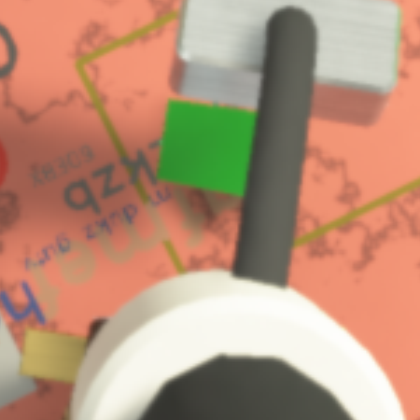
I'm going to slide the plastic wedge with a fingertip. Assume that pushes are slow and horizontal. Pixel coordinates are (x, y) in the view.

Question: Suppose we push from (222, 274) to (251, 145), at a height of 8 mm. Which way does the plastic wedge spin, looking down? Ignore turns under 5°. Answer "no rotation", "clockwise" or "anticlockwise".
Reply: anticlockwise
